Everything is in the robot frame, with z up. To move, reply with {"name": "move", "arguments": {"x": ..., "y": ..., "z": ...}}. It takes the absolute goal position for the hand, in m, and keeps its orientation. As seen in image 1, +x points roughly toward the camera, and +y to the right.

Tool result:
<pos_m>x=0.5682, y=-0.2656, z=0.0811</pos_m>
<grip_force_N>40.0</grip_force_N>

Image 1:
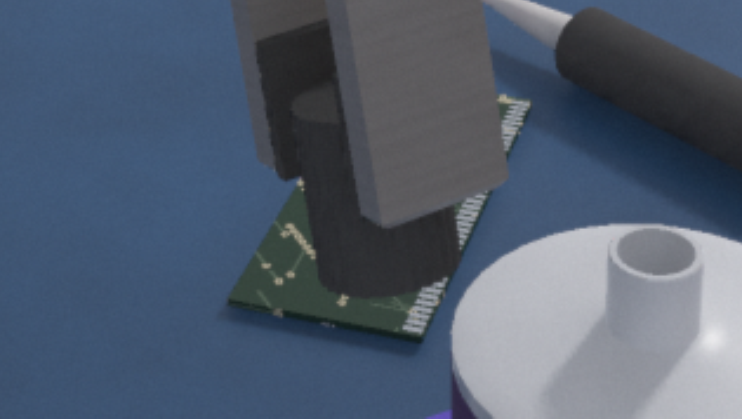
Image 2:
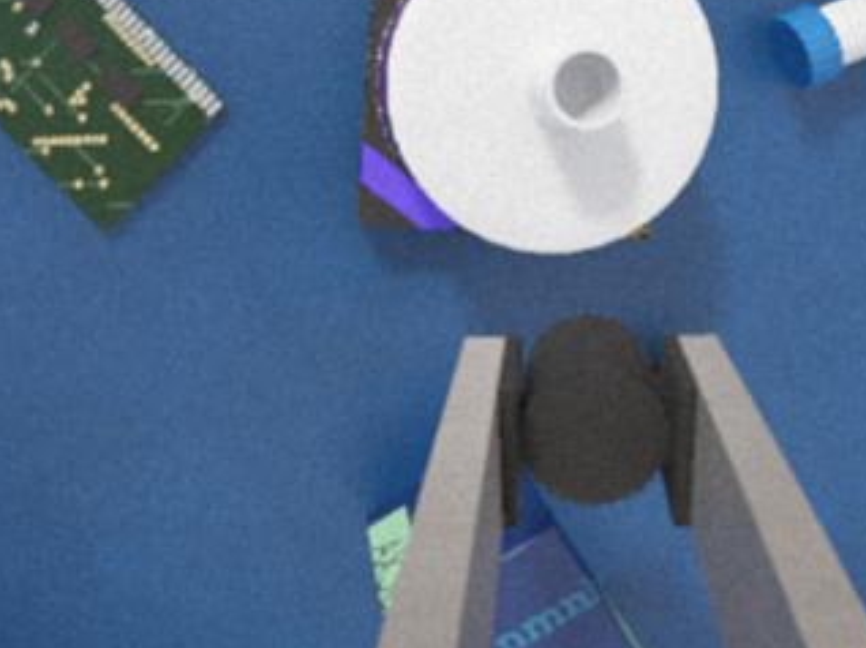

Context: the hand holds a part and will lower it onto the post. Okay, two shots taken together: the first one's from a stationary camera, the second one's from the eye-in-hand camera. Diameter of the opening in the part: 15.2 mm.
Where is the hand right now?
x=0.5682, y=-0.2656, z=0.0811
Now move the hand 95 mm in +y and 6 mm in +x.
{"name": "move", "arguments": {"x": 0.5742, "y": -0.1706, "z": 0.0811}}
